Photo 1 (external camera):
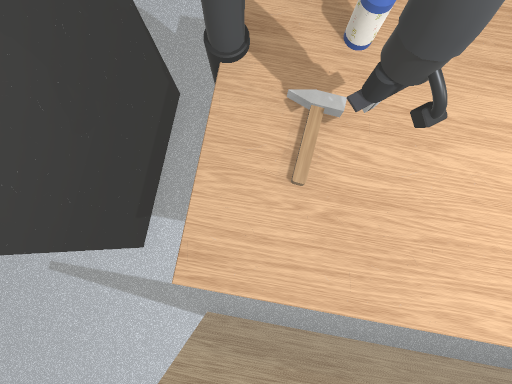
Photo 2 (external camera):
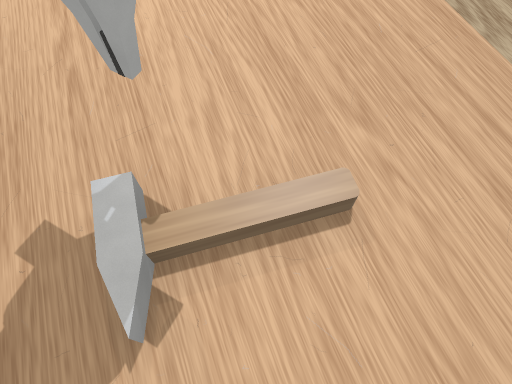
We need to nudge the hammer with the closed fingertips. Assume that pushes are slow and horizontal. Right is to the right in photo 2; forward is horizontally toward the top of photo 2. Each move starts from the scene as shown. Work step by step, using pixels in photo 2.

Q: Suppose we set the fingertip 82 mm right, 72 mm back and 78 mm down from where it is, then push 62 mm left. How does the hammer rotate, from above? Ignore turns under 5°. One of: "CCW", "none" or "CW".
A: Center of mass: [135, 238]
Path: [268, 239] to [175, 239]
Looking along the push, its line passes 1 mm left of the center of mass.
The fingertip meets that side 74° from head-on, so it slides along it, and the force ends up right of the center of mass.
That turns it counterclockwise.
Answer: CCW

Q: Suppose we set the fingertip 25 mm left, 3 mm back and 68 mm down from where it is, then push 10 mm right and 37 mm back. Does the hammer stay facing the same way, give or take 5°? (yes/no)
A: Center of mass: [135, 238]
Path: [122, 147] to [127, 191]
The line of the push goes through the center of mass.
That leaves almost no lever to turn it.
Answer: yes

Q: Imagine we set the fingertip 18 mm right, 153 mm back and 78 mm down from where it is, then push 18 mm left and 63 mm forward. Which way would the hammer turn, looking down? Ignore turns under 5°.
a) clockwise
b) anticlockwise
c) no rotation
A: Center of mass: [135, 238]
Path: [156, 375] to [141, 265]
Looking along the push, its line passes 1 mm right of the center of mass.
The fingertip meets that side 74° from head-on, so it slides along it, and the force ends up left of the center of mass.
That turns it clockwise.
Answer: a
